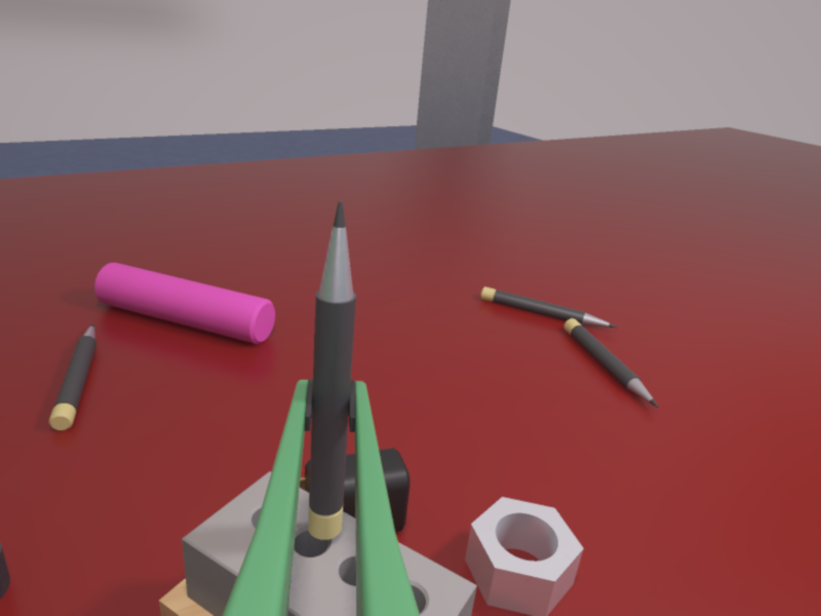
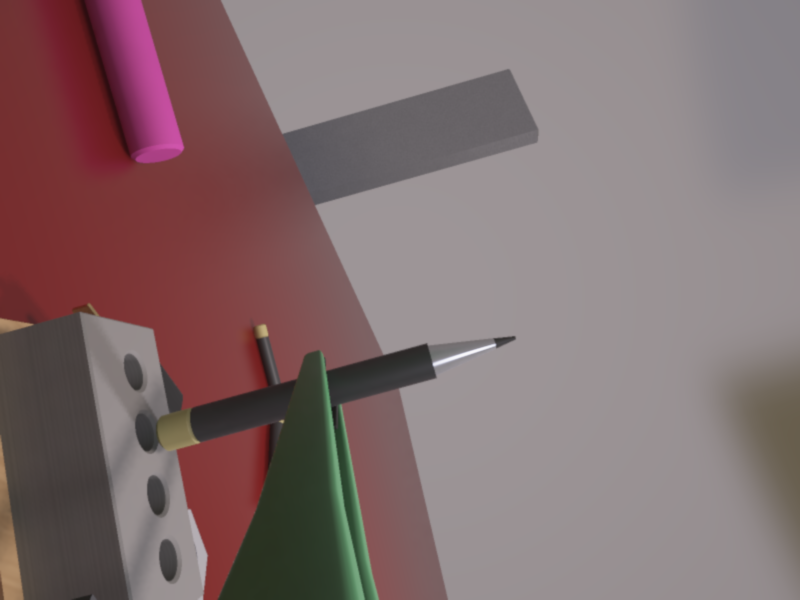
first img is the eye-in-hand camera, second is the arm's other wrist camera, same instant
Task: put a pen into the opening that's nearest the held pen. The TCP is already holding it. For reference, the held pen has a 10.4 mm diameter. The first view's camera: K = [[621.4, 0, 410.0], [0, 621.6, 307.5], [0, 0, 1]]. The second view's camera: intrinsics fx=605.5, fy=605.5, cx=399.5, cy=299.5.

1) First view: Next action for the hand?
Move the pen 0.41 cm to the left and 0.28 cm nearer to the camera. Then push it straight in.
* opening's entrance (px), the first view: (311, 541)
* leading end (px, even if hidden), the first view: (324, 529)
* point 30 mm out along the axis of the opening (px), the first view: (313, 465)
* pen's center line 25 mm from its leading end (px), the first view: (327, 465)
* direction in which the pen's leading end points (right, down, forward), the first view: [-0.09, 0.90, 0.42]
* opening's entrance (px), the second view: (147, 431)
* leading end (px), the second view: (163, 434)
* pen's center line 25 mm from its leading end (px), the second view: (246, 411)
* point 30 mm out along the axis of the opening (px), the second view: (248, 403)
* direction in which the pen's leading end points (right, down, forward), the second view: [-0.96, 0.27, 0.02]
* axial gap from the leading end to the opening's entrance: 0.21 cm
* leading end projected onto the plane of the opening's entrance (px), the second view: (156, 435)
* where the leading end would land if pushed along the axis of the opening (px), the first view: (324, 534)
